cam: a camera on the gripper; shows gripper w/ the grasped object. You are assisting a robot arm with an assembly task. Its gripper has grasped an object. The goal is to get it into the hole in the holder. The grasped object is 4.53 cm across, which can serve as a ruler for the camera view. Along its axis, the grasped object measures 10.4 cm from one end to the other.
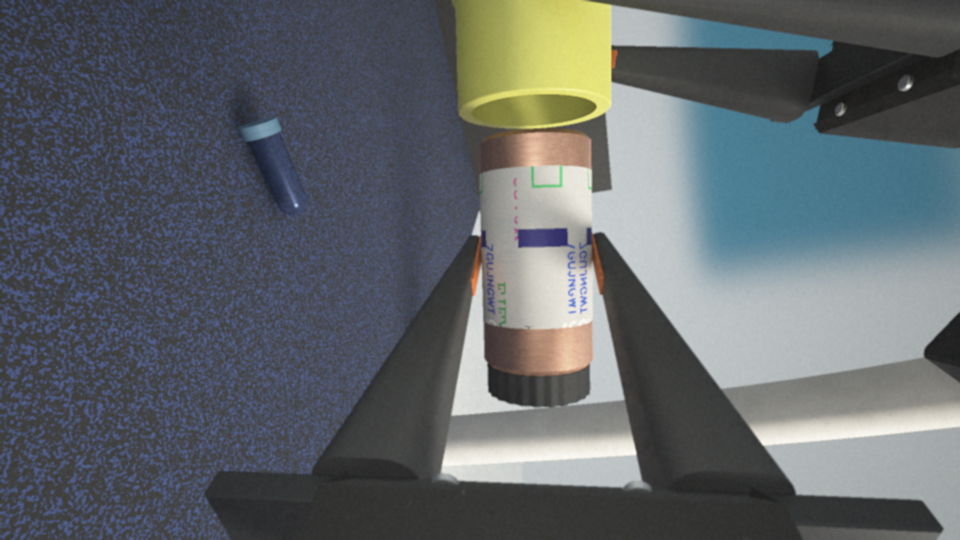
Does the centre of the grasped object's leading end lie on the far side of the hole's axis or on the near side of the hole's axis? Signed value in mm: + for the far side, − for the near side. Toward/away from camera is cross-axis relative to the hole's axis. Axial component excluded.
0.8
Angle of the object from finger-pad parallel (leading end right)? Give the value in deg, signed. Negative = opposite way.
0
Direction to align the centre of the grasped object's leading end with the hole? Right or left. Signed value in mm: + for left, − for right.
0.1
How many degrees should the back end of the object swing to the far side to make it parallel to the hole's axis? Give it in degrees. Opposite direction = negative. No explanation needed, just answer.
0
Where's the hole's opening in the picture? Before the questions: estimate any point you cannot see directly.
(533, 112)
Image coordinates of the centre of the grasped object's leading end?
(533, 139)
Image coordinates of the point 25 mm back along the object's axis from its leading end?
(535, 201)
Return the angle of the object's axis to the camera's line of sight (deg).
79
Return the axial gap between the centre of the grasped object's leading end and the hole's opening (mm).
10.7
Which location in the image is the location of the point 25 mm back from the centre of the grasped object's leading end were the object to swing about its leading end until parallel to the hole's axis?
(534, 201)
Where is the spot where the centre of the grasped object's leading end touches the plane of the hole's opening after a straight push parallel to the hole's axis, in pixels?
(533, 112)
